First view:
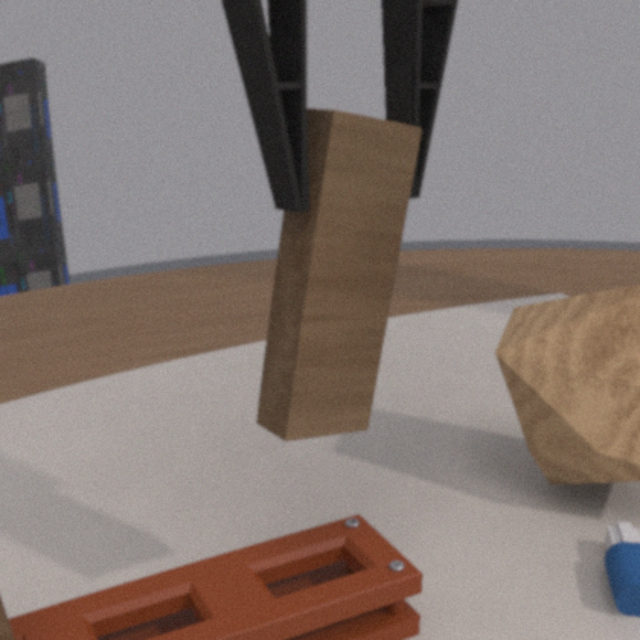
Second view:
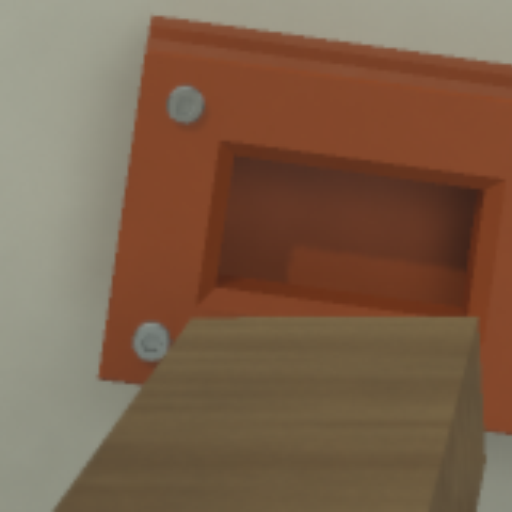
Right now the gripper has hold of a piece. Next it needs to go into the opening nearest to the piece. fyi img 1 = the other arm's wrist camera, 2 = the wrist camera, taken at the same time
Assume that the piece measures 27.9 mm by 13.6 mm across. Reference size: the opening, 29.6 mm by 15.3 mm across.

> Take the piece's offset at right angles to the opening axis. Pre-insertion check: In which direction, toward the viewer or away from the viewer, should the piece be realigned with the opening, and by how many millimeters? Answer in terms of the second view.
Toward the viewer, 1.4 mm
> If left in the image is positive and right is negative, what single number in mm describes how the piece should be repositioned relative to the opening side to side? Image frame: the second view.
-4.3 mm
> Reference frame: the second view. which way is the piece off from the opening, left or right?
left
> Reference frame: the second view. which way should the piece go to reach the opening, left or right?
right
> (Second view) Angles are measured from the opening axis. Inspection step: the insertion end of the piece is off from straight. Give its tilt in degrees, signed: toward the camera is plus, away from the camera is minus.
-4°
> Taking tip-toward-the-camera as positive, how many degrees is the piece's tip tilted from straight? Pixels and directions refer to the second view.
-4 degrees
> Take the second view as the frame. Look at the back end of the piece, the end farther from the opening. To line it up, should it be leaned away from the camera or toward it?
Away
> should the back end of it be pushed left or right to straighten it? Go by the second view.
right
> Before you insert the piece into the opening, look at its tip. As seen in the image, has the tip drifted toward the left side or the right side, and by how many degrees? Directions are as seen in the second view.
The right side, 10 degrees
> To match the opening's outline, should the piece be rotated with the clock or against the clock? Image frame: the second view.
with
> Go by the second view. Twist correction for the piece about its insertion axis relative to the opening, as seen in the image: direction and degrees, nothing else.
clockwise 11°
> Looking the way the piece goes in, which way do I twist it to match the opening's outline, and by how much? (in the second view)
Clockwise, 11°
